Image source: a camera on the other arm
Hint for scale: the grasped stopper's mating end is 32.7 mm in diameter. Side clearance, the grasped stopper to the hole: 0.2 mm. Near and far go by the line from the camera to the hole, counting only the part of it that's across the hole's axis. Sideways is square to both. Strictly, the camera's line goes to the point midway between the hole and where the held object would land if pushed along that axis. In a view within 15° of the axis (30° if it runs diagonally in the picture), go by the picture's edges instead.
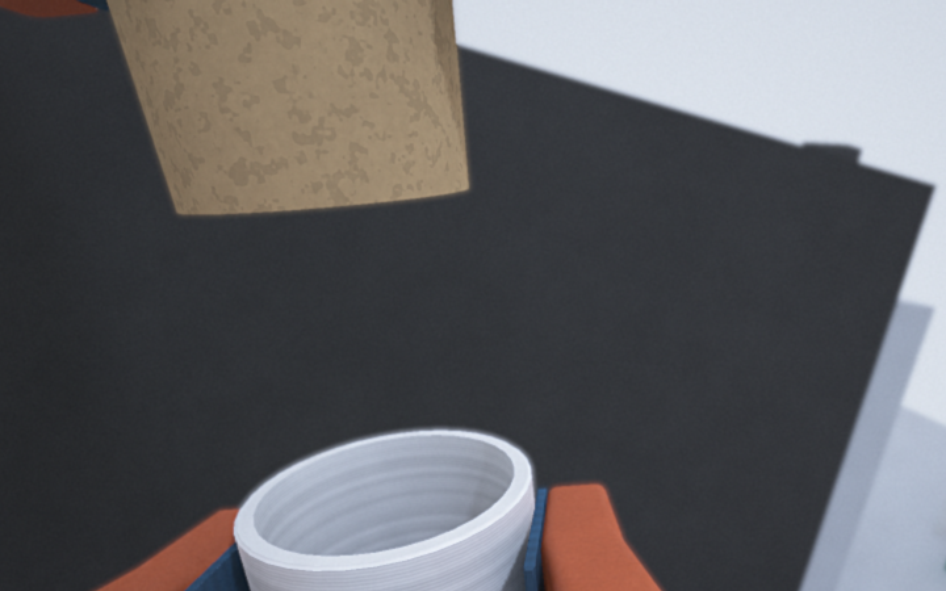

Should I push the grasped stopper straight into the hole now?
Yes. It's lined up and straight, so guide it straight in.
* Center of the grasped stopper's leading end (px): (332, 198)
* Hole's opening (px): (389, 485)
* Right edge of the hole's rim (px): (510, 459)
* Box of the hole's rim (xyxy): [253, 435, 514, 556]
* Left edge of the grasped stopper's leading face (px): (179, 211)
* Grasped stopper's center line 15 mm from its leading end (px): (303, 51)
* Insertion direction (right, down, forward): [0.06, 0.93, 0.36]
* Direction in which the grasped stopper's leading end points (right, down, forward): [0.06, 0.93, 0.36]
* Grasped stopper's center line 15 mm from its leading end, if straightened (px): (303, 51)
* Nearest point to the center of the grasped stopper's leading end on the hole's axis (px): (332, 198)
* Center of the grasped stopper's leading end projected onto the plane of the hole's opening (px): (389, 485)
